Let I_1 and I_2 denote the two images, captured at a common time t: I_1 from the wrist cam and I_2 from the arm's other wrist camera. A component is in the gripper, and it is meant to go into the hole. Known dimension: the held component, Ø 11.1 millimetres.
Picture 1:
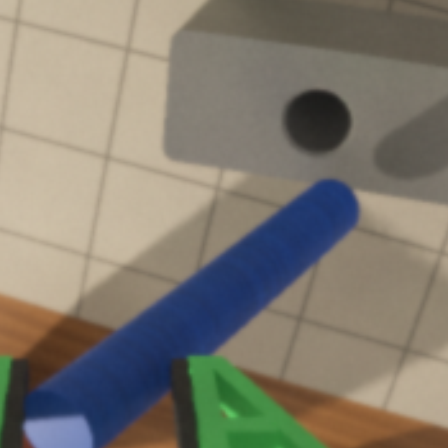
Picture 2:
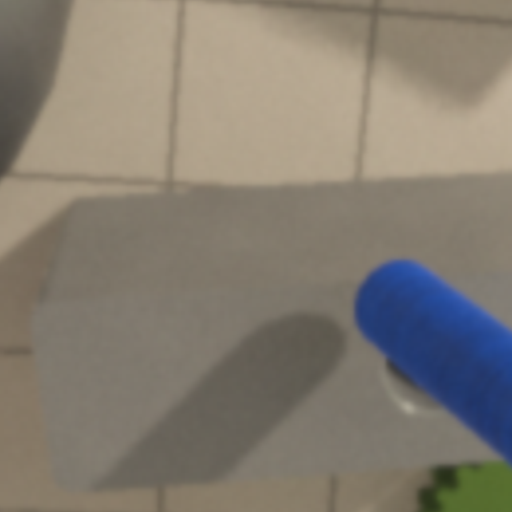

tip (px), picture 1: (332, 207)
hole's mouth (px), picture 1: (318, 122)
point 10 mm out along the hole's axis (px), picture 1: (312, 139)
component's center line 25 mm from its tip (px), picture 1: (271, 257)
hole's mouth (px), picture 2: (435, 367)
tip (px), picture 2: (396, 304)
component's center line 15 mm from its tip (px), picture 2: (450, 347)
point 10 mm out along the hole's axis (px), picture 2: (444, 400)
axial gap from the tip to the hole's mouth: 9 mm
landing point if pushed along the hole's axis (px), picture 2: (390, 276)
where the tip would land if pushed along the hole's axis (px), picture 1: (336, 188)

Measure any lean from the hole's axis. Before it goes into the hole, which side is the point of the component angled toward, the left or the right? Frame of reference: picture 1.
It's angled toward the right.

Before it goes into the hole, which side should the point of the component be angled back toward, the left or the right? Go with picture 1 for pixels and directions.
It should be angled back toward the left.

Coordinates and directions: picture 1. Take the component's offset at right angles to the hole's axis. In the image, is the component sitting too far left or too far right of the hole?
Right

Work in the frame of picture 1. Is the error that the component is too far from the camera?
Yes

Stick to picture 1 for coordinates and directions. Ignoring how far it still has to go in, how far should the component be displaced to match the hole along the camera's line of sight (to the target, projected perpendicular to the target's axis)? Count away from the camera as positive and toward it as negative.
-12 mm

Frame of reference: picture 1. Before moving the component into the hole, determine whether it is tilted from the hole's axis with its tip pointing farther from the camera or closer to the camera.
closer

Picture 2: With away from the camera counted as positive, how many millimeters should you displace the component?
13 mm

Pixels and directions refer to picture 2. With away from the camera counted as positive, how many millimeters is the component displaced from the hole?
-13 mm
